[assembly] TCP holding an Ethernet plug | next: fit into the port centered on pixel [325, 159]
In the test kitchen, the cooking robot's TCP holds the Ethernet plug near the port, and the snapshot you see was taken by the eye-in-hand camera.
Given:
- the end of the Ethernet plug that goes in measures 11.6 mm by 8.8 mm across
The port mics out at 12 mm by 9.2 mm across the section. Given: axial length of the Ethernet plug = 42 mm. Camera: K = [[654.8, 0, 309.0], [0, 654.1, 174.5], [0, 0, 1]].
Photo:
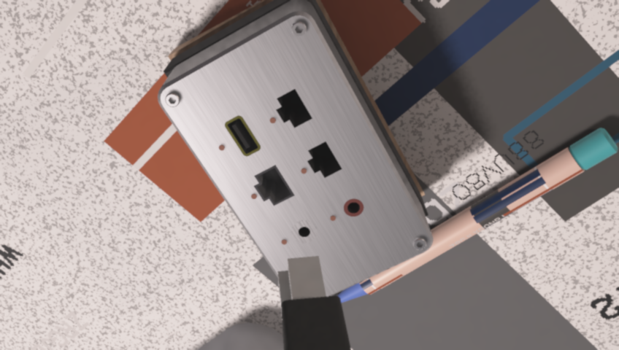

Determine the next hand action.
Swing the Ethernet plug's rear end 5 degrees left and 9 degrees closer to the camera, pivoting on its tip. Turn it 27 degrees counterclockwise, as seen from its rear end. Shift the Ethernet plug 7 mm right and 12 mm farther from the camera. Then guide it straight in.
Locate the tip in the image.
(303, 277)
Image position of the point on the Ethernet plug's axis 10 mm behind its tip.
(308, 310)
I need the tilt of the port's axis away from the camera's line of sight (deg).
23
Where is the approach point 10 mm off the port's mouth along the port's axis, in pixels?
(326, 171)
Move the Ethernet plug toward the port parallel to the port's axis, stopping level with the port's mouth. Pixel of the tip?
(303, 128)
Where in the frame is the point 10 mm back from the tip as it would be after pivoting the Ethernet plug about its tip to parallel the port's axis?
(303, 304)
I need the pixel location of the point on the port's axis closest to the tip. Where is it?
(337, 320)
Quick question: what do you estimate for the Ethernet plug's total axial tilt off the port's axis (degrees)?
10
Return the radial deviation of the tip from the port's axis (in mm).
14
